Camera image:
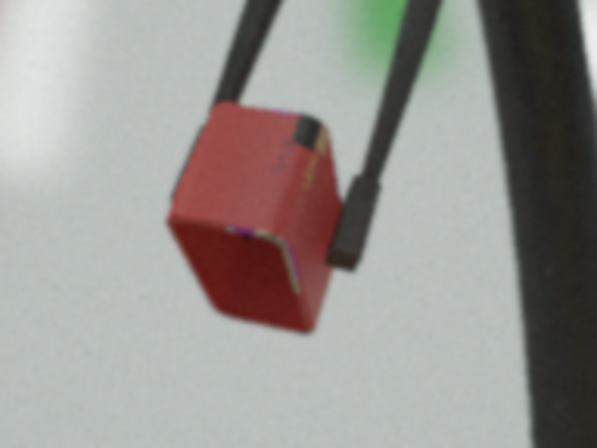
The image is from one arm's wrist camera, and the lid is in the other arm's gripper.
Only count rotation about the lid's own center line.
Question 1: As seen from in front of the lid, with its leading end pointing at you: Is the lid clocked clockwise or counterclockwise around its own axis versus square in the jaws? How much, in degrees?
Counterclockwise, 17 deg
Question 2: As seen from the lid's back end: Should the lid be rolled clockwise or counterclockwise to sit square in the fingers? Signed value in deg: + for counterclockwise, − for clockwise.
17
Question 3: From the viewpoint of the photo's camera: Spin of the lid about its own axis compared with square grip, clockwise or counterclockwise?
Counterclockwise
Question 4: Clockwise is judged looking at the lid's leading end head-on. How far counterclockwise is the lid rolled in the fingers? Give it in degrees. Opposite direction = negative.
17
